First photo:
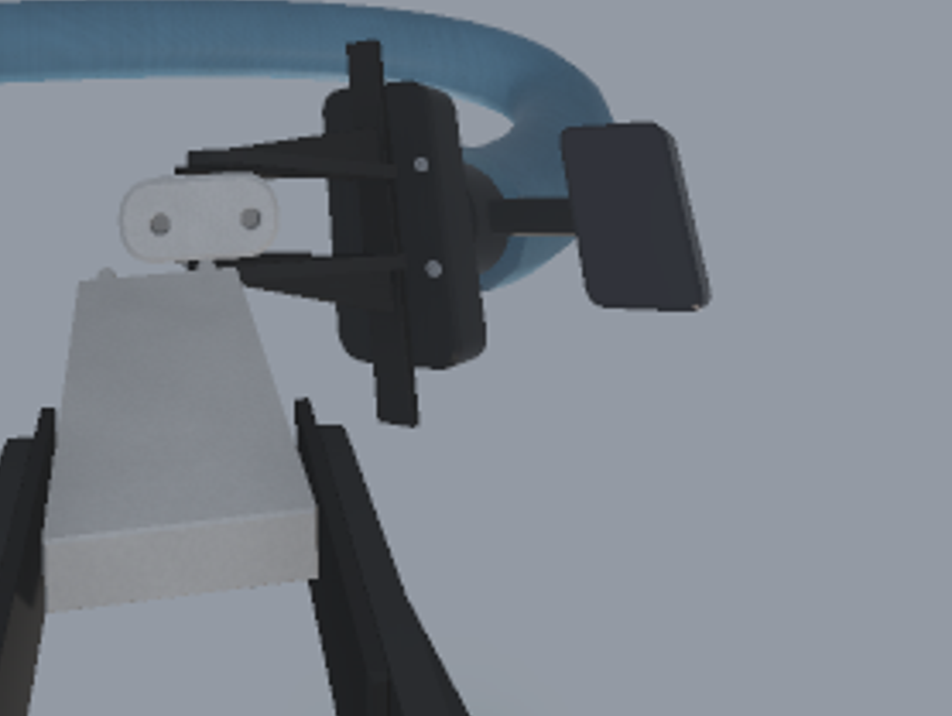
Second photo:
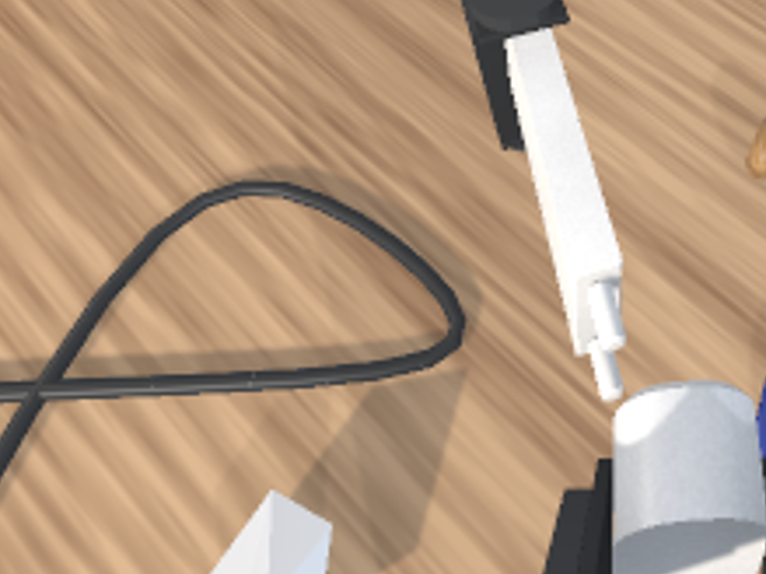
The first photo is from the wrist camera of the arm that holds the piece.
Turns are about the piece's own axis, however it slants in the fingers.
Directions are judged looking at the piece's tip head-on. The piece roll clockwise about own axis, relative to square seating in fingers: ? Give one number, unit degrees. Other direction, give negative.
2

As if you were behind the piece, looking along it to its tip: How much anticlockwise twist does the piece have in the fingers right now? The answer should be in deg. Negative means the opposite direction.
2

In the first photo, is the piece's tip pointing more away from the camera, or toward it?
Away
